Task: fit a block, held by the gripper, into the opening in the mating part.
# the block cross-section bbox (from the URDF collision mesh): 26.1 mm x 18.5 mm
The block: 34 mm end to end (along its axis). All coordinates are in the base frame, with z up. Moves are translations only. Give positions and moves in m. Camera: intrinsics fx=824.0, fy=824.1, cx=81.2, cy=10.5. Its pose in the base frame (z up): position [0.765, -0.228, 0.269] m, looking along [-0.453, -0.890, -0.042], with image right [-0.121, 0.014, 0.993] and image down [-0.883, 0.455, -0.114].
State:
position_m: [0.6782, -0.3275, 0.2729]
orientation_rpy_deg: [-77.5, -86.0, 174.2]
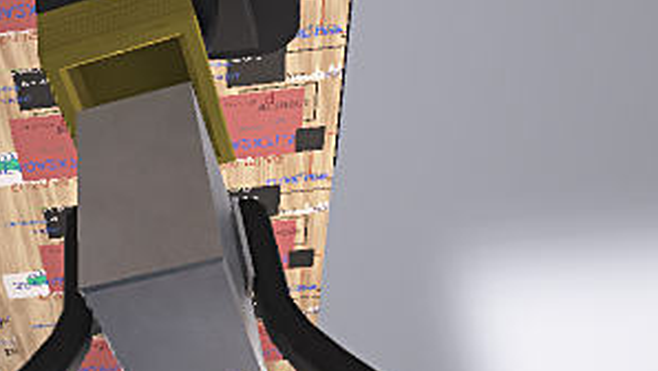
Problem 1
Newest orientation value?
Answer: [-77.5, -86.0, 174.2]
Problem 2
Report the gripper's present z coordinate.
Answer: 0.2729
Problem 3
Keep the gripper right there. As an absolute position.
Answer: [0.6782, -0.3275, 0.2729]
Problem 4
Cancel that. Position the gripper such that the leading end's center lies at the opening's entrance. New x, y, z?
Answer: [0.6804, -0.3355, 0.2718]
